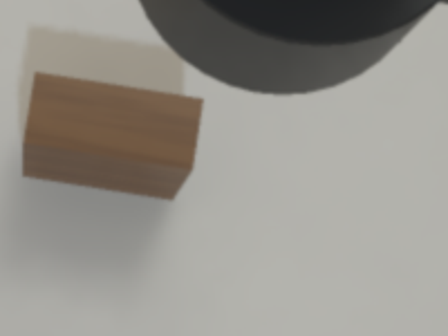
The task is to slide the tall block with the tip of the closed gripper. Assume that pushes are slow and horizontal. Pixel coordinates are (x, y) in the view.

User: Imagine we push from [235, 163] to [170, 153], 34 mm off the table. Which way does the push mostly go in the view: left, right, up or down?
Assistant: left

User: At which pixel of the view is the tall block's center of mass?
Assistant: [107, 139]

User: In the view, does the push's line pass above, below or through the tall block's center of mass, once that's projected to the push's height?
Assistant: Through it

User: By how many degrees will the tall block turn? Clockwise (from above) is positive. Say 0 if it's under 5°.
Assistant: 0
